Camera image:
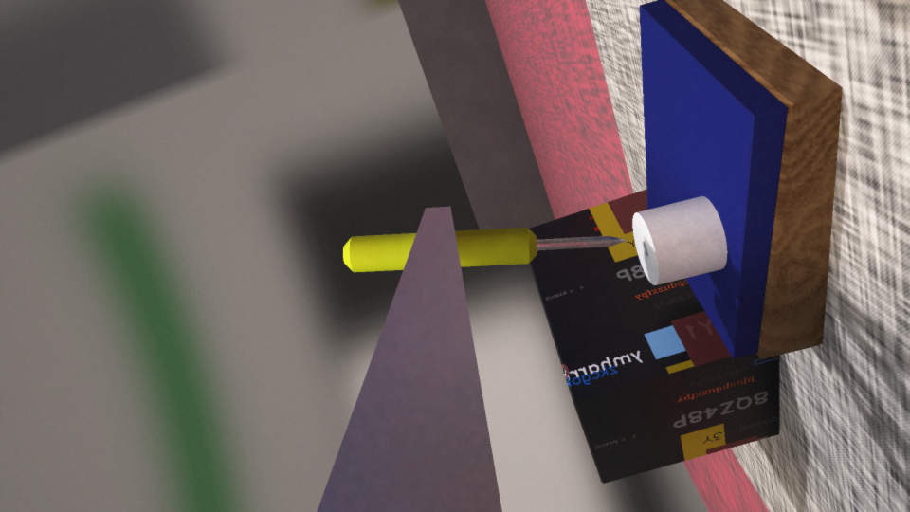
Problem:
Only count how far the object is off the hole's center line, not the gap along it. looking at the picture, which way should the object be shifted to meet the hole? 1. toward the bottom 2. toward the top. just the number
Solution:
1

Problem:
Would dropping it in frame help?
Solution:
Yes

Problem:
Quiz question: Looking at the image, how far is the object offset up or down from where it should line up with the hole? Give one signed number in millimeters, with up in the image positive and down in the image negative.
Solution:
+3 mm

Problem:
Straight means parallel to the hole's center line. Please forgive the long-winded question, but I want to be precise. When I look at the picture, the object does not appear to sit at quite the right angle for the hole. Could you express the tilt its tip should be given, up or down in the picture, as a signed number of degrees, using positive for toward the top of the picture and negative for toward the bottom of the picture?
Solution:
+11°

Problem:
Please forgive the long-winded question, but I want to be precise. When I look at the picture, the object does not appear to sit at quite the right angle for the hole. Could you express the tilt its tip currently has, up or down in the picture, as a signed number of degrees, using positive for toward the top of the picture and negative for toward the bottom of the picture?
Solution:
-11°
